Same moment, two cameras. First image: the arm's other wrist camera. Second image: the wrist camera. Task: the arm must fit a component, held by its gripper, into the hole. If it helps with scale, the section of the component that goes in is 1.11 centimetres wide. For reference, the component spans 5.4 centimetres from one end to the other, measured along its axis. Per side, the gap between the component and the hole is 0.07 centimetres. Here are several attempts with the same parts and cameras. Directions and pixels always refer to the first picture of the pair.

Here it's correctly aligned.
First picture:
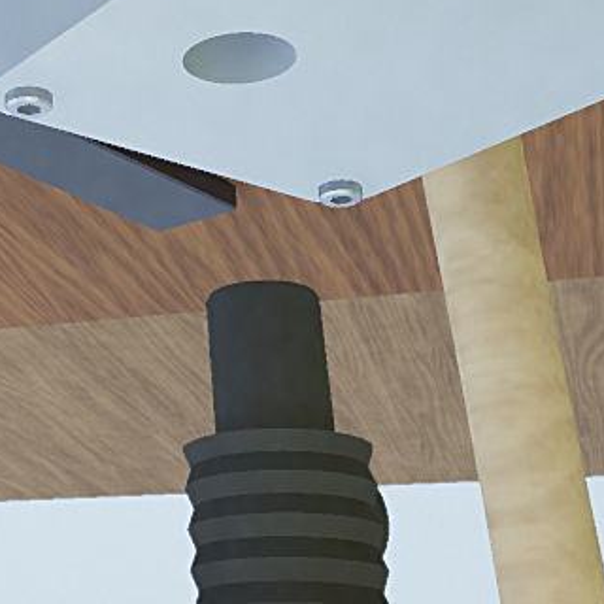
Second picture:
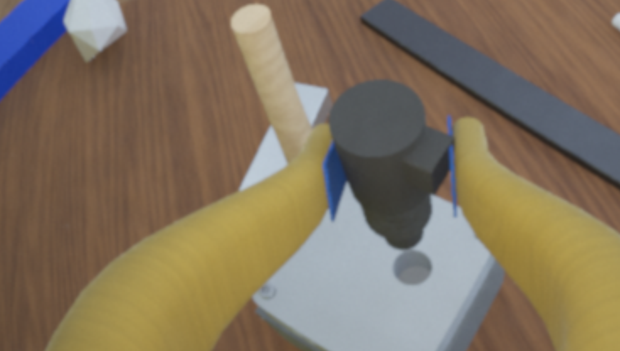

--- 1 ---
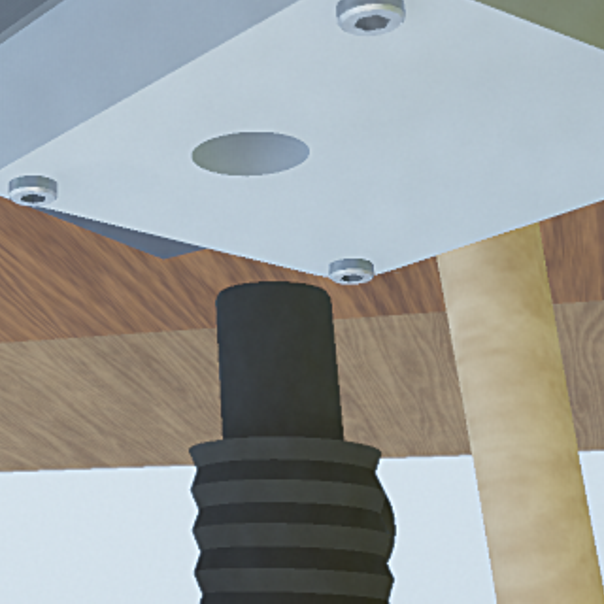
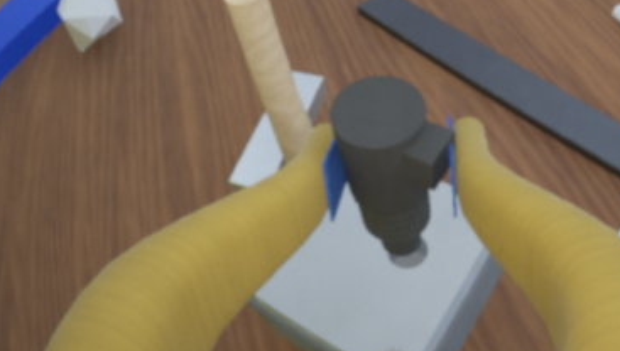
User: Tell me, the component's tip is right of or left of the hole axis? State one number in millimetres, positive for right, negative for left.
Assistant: 1
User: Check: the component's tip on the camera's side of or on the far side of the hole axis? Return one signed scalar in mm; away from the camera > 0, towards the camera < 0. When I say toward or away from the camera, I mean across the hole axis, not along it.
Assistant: -4

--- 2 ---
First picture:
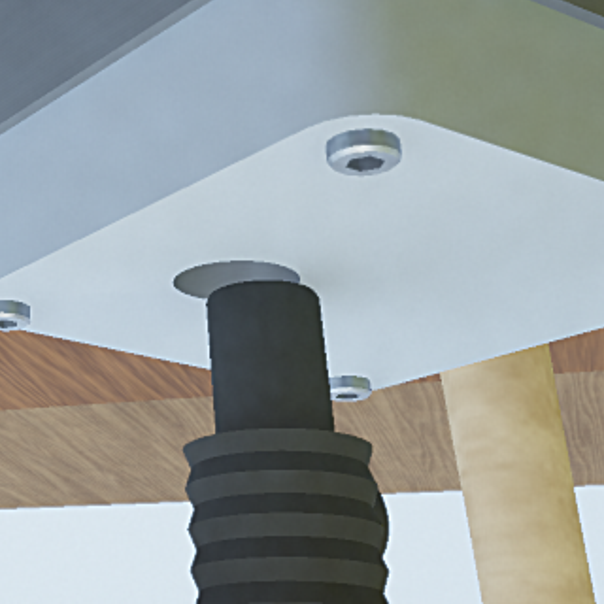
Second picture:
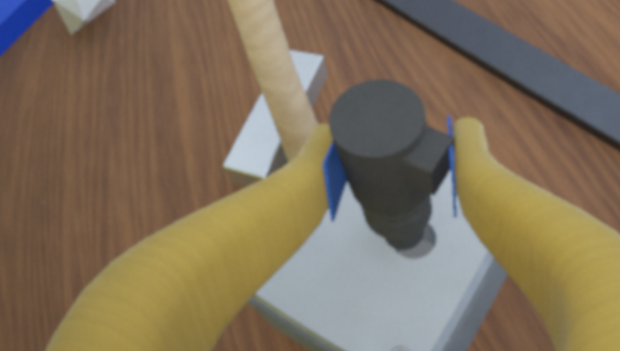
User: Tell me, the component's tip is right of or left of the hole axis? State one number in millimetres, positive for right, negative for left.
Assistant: 2
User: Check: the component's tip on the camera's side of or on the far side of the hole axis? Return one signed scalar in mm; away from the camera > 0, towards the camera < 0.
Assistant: 2

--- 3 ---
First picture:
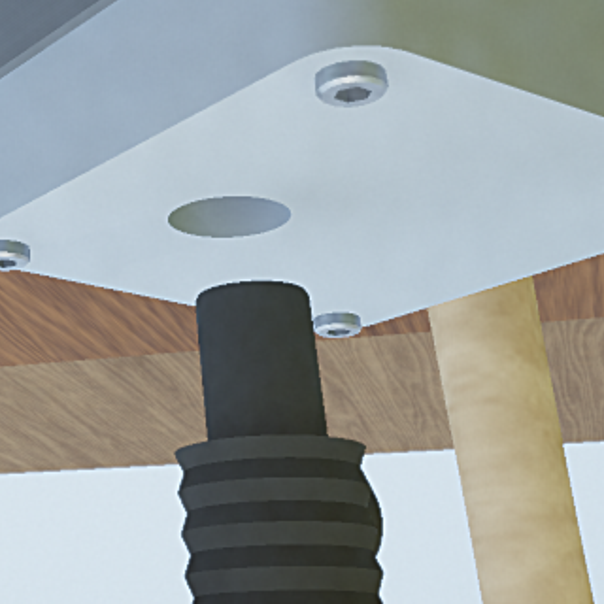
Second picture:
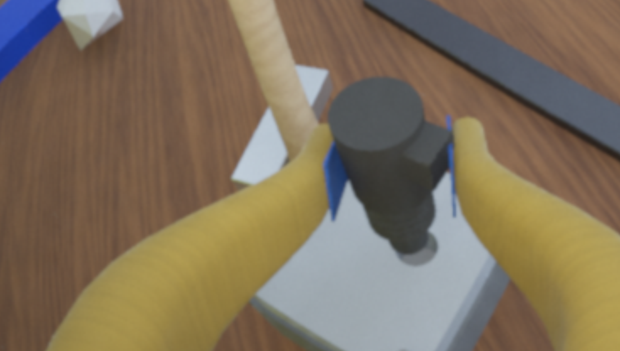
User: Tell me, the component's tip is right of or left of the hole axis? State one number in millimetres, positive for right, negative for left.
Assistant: 1
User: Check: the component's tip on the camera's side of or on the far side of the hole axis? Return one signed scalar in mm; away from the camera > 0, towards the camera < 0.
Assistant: -1
